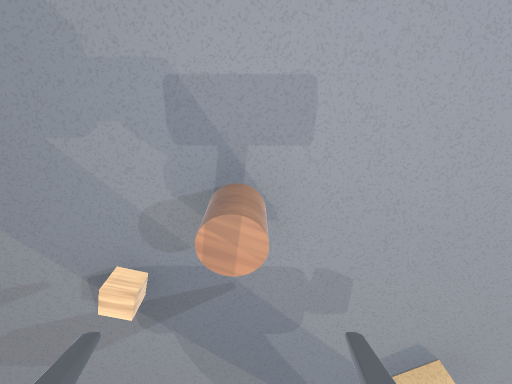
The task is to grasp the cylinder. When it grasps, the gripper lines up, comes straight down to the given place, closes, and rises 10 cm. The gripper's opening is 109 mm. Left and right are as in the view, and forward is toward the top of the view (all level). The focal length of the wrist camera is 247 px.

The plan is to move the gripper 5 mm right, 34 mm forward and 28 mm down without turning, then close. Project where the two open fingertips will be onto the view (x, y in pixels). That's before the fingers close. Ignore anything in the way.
[125, 233] and [345, 234]

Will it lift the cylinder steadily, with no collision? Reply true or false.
true
